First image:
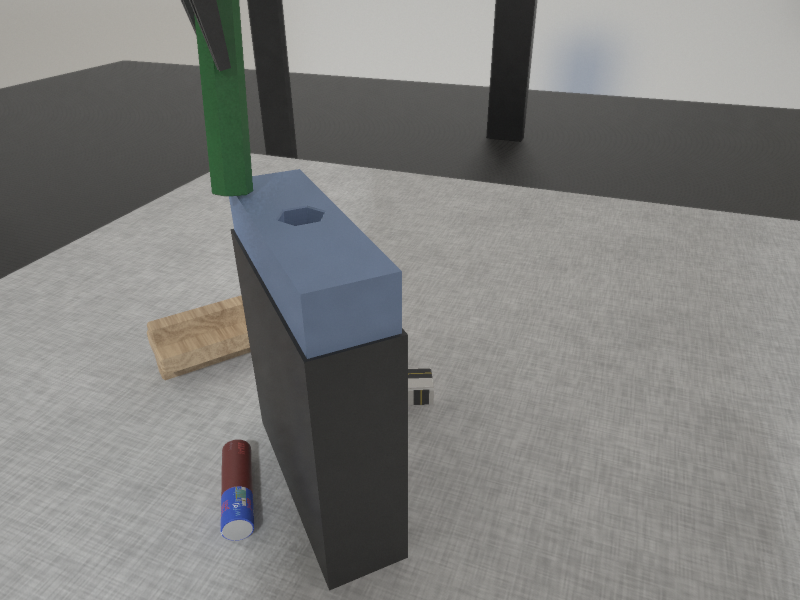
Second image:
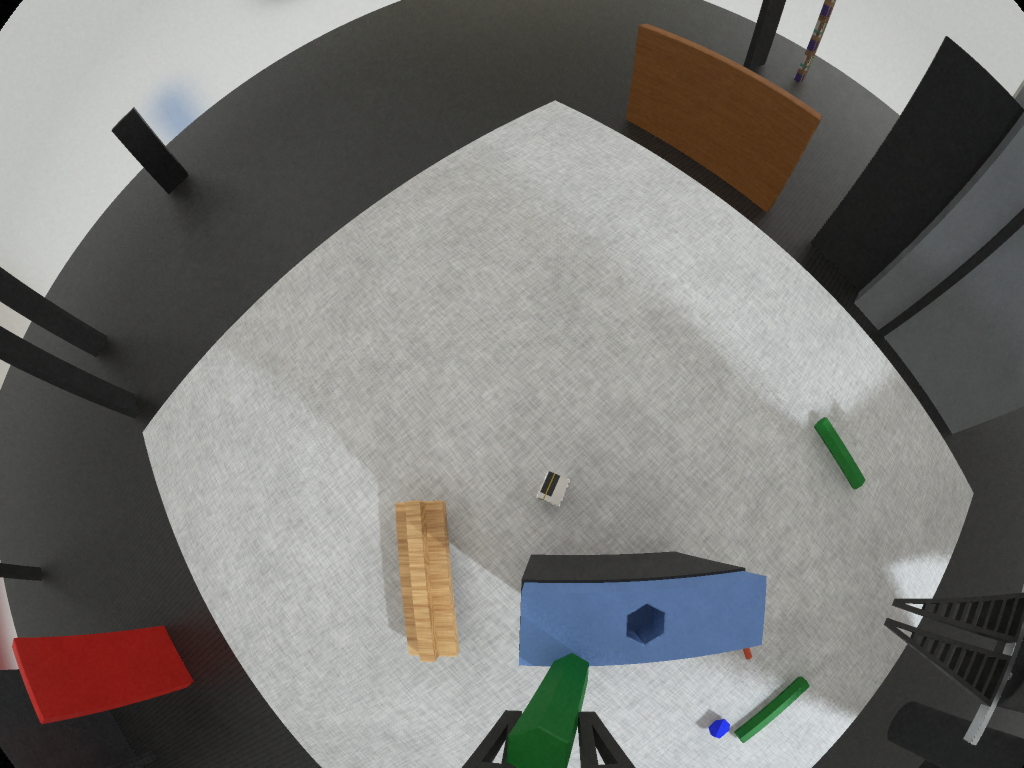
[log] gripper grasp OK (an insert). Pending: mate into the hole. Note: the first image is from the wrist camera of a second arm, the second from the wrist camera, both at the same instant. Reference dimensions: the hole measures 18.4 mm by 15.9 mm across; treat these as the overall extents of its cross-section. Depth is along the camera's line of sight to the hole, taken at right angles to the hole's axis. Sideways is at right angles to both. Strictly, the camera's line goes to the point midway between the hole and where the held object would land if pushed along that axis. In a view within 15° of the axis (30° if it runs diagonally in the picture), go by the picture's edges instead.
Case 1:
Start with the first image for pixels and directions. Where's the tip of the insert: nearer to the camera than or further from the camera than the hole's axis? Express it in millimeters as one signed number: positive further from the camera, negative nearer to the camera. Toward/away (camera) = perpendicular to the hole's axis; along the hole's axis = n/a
25.7

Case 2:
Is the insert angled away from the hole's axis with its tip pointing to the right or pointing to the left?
Left

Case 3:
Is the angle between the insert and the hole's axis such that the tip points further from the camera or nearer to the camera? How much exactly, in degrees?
10° nearer

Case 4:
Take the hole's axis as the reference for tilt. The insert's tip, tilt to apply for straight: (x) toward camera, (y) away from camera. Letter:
y
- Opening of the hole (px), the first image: [301, 215]
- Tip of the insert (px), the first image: [232, 193]
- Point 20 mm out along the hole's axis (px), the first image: [296, 163]
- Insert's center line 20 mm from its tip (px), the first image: [228, 142]
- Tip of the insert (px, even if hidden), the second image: [570, 670]
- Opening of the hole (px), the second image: [646, 624]
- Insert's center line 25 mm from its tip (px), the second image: [563, 689]
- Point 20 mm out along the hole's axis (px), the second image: [659, 638]
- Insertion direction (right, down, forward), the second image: [0.07, 0.31, 0.95]
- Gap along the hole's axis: 1.6 mm
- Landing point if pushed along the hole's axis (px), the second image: [570, 669]
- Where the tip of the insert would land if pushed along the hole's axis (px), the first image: [233, 196]
